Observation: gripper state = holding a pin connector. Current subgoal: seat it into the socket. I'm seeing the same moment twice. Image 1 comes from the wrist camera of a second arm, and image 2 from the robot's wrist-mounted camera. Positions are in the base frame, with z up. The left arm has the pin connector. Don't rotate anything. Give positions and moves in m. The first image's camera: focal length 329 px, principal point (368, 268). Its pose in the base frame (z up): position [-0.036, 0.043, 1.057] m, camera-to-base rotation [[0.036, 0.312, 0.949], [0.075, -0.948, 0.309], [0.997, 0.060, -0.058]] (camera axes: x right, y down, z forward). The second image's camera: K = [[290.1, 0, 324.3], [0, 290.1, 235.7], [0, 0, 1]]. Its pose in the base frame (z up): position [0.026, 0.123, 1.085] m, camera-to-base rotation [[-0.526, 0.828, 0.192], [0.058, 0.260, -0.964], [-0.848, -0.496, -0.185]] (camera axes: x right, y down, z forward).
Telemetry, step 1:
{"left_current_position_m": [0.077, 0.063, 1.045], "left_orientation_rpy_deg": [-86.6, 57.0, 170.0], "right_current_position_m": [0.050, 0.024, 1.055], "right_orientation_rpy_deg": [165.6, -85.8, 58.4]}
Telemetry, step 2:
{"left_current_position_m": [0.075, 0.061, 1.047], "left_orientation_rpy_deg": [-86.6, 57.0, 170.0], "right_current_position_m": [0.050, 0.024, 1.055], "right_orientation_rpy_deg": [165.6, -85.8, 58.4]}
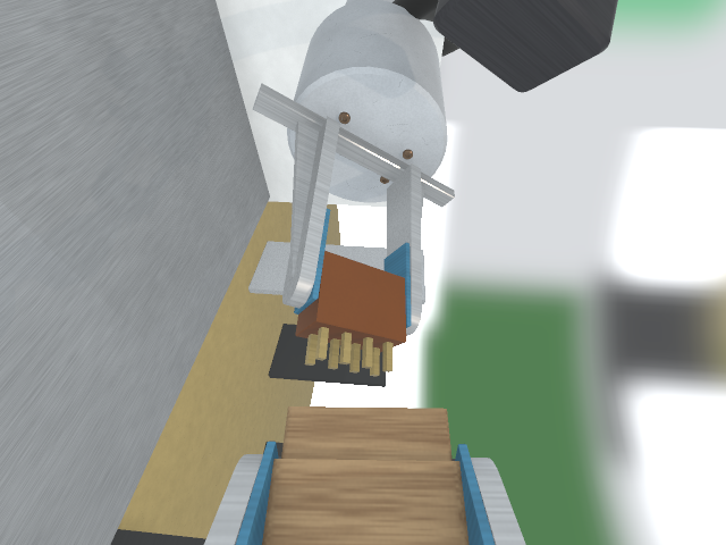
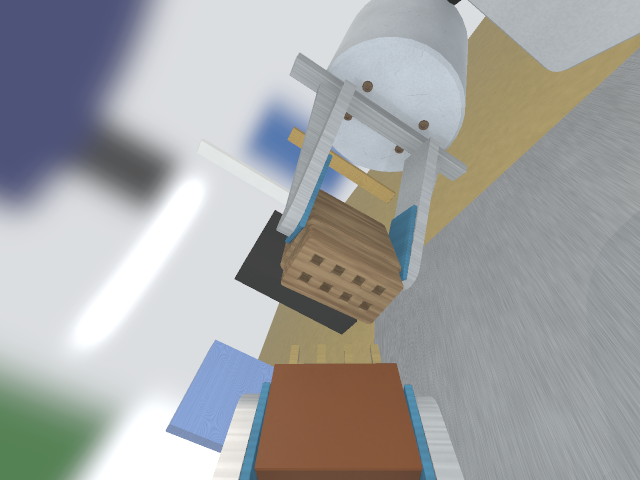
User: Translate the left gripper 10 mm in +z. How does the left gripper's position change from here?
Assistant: [0.000, 0.000, 0.010]
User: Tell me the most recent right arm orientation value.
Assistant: [165.6, -85.8, 58.4]
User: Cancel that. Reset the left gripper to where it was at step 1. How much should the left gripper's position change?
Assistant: [0.002, 0.002, -0.002]
